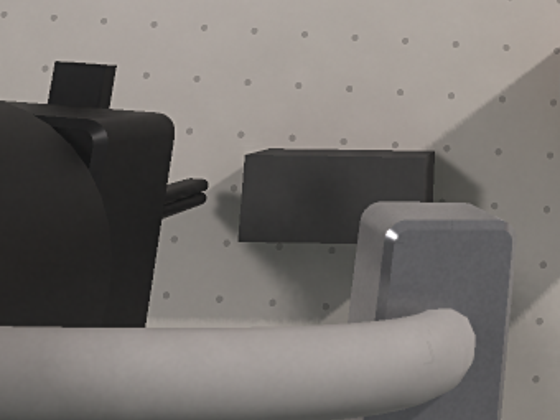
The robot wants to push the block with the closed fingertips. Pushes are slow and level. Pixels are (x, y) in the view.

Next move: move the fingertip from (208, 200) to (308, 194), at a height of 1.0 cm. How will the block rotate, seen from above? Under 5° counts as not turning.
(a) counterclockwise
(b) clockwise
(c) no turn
c
